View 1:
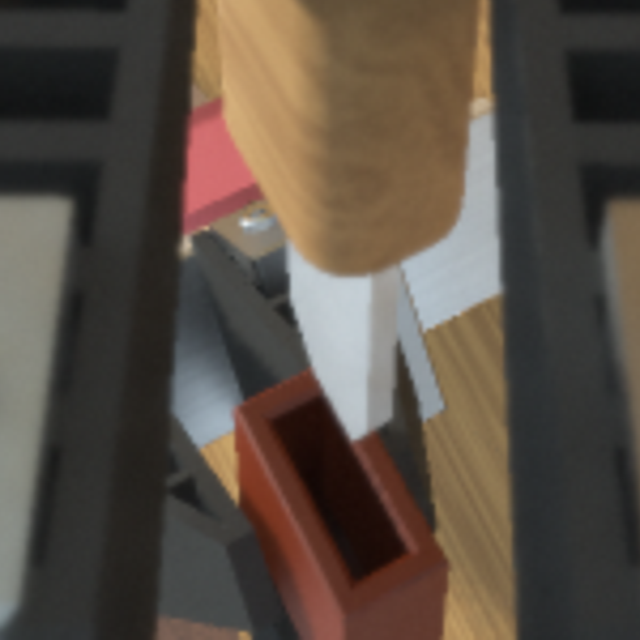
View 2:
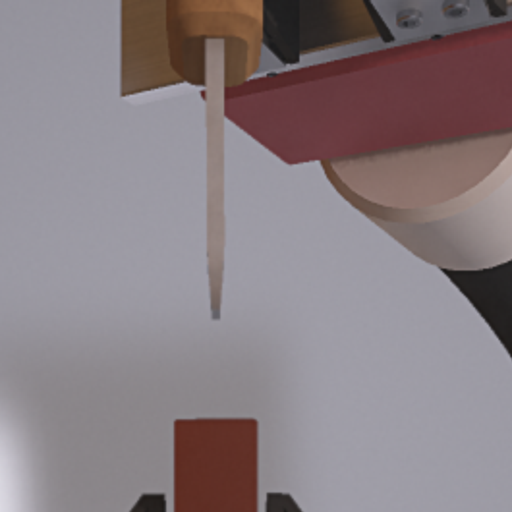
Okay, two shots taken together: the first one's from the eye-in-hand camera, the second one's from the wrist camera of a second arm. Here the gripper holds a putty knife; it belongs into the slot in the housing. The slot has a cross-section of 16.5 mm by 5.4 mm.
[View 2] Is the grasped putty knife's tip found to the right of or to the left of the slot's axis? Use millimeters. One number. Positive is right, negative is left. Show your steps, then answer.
Leading end at (215, 315), slot at (215, 422)
Gap along the axis ≈ 14.9 mm
Pushed straight in, it lands at (216, 422)
Its miss has a component of 0.6 px right
Scale that way ≈ 7.24 px/mm
Offset = 0.6 / 7.24 = 0.1 mm
Answer: +0.1
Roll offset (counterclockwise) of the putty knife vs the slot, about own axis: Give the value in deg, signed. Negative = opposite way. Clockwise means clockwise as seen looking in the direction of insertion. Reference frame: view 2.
0
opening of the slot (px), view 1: (338, 481)
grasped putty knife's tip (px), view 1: (339, 402)
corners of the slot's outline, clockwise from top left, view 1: (269, 416), (322, 389), (409, 549), (355, 580)
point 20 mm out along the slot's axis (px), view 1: (339, 370)
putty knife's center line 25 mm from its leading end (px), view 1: (340, 242)
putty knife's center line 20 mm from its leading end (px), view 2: (215, 170)
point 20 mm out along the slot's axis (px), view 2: (215, 277)
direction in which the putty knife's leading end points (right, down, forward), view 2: [0.00, 1.00, 0.00]
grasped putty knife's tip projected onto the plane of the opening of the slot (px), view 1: (338, 483)
